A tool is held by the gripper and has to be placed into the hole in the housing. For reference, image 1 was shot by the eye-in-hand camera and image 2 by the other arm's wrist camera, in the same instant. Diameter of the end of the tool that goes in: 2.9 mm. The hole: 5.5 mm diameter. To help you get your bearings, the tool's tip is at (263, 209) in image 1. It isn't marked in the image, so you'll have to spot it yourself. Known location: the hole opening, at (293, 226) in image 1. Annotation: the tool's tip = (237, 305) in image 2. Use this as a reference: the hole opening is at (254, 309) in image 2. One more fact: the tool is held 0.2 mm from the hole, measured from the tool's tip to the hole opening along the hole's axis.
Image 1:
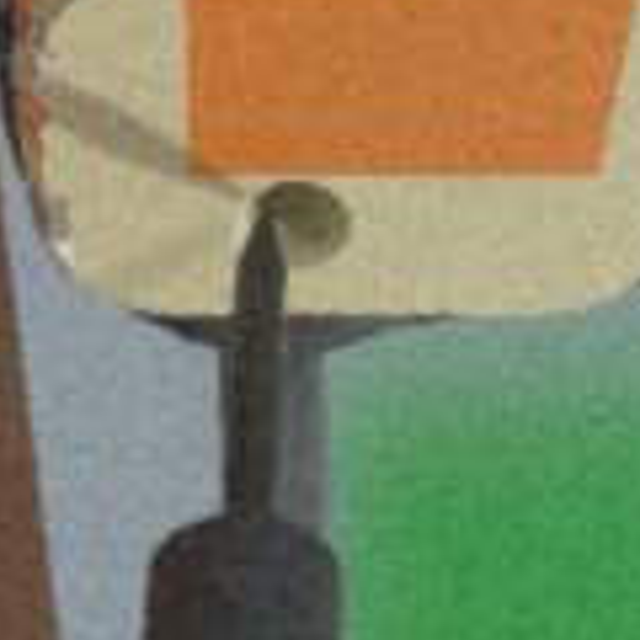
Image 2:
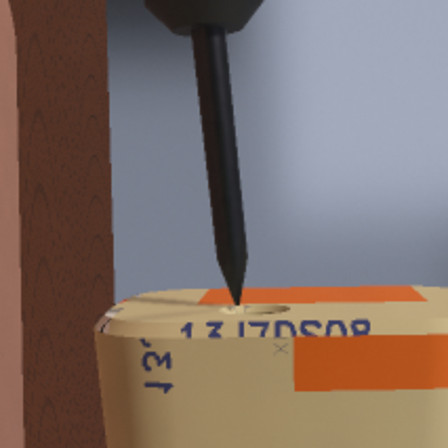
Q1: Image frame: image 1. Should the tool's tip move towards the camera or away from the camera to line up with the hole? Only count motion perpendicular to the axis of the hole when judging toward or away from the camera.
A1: Away

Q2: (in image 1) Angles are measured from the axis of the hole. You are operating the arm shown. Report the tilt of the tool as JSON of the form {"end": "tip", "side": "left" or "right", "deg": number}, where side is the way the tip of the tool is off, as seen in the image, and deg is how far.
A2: {"end": "tip", "side": "right", "deg": 4}

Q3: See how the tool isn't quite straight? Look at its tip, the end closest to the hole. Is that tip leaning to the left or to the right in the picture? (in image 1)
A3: Right

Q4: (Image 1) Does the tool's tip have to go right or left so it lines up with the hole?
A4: Right

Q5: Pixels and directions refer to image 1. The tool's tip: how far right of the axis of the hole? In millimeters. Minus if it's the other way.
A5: -1.6

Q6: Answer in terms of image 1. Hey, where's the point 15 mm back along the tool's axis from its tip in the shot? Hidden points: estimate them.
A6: (253, 418)

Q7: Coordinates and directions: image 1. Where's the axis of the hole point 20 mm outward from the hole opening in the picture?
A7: (305, 510)

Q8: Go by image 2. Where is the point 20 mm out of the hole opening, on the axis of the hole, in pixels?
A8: (245, 71)

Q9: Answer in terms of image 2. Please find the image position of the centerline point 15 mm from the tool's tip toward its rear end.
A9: (219, 135)

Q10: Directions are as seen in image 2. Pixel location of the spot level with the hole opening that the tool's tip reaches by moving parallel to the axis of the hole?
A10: (237, 307)

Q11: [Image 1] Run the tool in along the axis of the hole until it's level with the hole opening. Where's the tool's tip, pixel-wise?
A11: (263, 206)

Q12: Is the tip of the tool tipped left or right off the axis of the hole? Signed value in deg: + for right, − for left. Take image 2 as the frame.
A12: 4
